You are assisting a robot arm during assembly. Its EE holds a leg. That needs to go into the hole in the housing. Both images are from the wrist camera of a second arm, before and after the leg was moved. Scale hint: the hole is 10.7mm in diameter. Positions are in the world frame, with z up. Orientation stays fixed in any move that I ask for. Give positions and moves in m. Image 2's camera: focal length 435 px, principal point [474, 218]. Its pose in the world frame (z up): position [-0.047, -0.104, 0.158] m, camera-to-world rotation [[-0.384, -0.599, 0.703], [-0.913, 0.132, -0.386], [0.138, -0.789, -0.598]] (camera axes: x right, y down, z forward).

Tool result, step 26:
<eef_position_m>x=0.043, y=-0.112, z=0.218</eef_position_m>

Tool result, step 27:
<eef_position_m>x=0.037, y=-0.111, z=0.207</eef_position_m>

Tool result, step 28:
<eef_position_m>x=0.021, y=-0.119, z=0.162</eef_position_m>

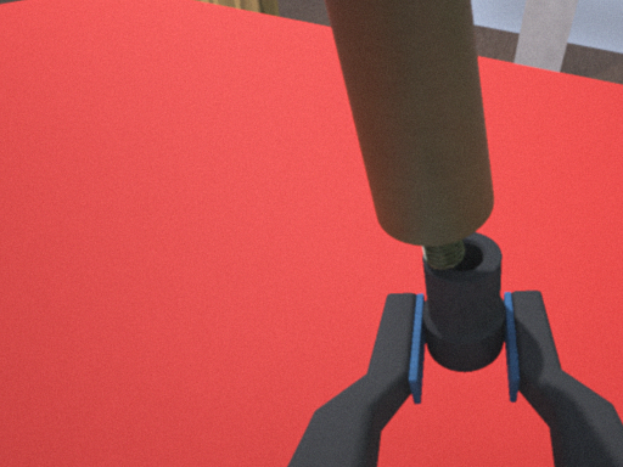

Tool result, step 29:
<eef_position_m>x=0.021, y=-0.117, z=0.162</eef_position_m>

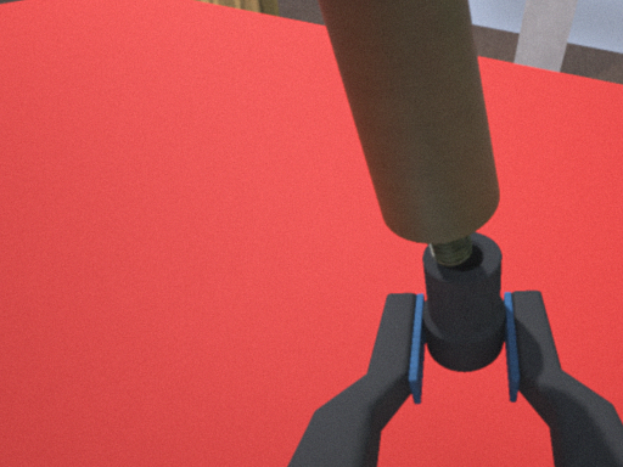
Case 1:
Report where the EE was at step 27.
x=0.037, y=-0.111, z=0.207
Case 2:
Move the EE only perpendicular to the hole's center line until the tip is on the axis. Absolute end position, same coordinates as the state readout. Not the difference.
x=0.021, y=-0.120, z=0.162
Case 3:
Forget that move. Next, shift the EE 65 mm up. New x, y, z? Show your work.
Now at x=0.021, y=-0.117, z=0.162
Move by x=0.000, y=0.000, z=0.065
x: 0.021 + 0.000 = 0.021
y: -0.117 + 0.000 = -0.117
z: 0.162 + 0.065 = 0.227
Answer: x=0.021, y=-0.117, z=0.227
